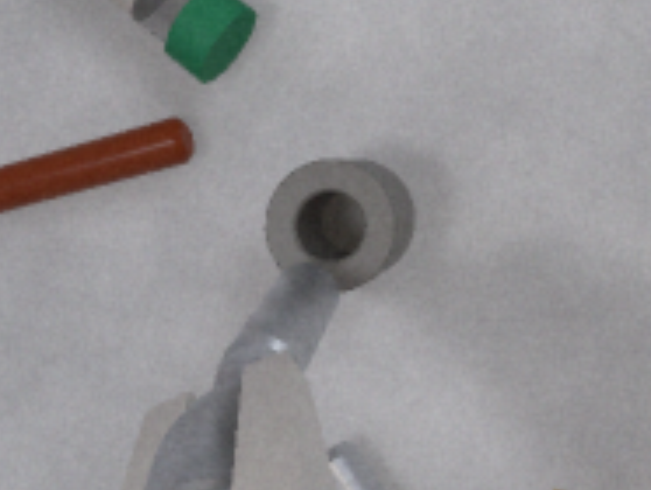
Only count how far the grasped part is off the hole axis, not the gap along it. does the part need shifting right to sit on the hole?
yes
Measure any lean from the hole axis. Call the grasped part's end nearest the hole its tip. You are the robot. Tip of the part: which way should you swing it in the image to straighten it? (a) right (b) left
a
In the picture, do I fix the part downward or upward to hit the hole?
Fix it upward in the picture.
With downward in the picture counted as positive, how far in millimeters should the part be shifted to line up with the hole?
-12.8 mm
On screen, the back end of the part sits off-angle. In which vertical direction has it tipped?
Down
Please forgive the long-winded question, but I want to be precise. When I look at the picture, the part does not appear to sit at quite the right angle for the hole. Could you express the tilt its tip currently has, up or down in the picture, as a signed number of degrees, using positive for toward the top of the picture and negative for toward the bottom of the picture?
+11°
